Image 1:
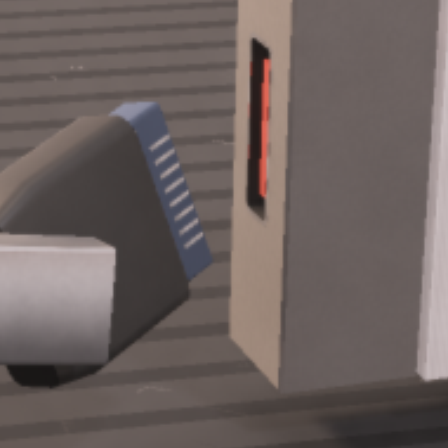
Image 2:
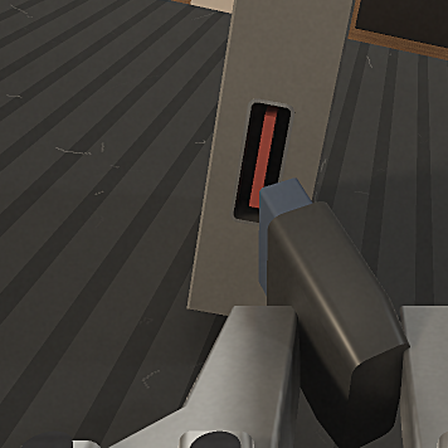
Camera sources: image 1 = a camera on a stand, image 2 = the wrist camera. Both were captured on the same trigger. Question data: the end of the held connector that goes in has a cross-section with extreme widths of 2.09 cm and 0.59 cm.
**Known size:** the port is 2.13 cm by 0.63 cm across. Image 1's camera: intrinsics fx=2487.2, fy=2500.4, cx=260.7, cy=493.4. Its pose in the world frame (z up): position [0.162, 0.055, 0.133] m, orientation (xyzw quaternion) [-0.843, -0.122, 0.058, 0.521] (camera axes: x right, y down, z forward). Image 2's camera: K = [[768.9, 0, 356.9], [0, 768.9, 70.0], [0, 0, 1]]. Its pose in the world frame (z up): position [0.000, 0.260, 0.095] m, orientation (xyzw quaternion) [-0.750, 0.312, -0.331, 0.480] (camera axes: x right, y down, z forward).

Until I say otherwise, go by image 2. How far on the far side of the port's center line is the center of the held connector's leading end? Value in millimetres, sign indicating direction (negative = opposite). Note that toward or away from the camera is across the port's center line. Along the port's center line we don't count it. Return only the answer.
3.7
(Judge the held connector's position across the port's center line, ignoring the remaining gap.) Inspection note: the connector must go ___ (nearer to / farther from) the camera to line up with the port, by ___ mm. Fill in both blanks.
Nearer to, 3.7 mm
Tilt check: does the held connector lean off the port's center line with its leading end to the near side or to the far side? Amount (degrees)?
Near side, 12°
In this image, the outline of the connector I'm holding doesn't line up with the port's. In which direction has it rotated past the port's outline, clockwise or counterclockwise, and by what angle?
Counterclockwise, 11°.
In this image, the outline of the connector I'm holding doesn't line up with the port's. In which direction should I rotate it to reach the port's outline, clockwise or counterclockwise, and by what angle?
Clockwise, 11°.
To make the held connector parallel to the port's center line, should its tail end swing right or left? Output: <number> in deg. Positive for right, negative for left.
-33
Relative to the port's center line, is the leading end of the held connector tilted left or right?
Left
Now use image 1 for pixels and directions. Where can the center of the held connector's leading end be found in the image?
[169, 183]
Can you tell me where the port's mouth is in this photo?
[258, 129]
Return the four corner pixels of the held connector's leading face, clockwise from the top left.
[122, 102], [159, 100], [215, 263], [178, 262]
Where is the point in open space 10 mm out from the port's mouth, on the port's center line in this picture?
[179, 137]
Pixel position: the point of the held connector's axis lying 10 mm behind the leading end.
[116, 222]
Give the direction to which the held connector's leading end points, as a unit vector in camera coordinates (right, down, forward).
[0.58, -0.53, 0.62]
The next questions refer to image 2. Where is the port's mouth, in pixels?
[261, 164]
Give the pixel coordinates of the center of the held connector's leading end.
[276, 231]
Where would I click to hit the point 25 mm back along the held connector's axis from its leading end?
[356, 369]
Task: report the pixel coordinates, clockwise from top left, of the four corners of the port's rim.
[252, 101], [291, 108], [270, 224], [232, 218]
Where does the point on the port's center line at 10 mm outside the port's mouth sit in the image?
[253, 194]
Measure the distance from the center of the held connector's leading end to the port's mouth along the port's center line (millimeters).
12.8 mm
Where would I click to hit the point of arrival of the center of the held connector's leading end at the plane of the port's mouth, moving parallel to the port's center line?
[285, 190]
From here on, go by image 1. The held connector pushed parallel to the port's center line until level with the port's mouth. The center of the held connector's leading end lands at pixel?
[271, 173]
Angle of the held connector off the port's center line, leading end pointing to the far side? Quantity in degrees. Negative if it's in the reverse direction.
28
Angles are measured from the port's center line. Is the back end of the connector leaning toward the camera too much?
Yes
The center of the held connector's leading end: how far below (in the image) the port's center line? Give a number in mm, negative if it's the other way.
5.2
